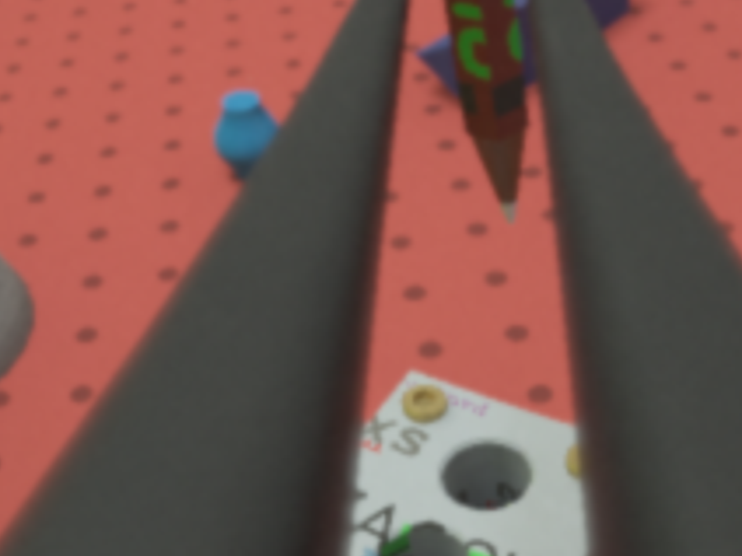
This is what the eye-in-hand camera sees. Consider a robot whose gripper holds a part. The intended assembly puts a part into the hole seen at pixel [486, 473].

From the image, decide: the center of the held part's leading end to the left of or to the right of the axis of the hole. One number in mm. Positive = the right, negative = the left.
+5.2

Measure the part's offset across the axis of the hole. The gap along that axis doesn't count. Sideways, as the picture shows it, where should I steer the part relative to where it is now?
Further left

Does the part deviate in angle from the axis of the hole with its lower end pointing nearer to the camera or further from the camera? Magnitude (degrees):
6° further

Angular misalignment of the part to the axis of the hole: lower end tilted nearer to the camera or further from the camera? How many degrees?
6° further

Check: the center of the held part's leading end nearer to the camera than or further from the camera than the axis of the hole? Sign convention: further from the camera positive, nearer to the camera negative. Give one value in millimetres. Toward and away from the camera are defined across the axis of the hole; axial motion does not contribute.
+24.7

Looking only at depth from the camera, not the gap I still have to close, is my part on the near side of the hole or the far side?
It's on the far side.
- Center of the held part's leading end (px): (511, 222)
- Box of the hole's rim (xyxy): [441, 440, 531, 508]
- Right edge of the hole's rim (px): (531, 470)
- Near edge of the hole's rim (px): (487, 508)
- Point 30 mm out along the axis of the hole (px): (475, 319)
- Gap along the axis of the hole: 24.4 mm
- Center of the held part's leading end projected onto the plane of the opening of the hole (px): (516, 344)
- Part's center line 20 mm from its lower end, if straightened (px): (505, 101)
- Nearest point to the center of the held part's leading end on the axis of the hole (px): (477, 352)
